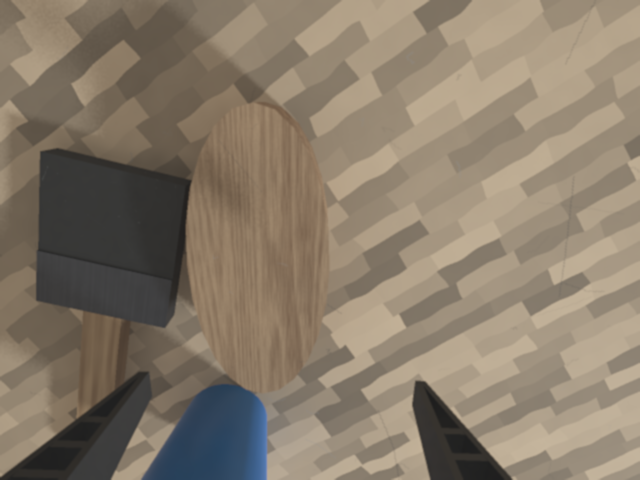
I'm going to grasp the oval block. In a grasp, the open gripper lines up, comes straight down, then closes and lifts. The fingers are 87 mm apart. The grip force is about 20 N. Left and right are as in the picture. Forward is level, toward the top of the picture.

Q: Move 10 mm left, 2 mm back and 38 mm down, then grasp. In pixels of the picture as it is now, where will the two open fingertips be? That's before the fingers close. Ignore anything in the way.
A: (164, 329) and (371, 336)

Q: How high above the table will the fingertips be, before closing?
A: 34 mm

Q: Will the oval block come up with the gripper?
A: No.
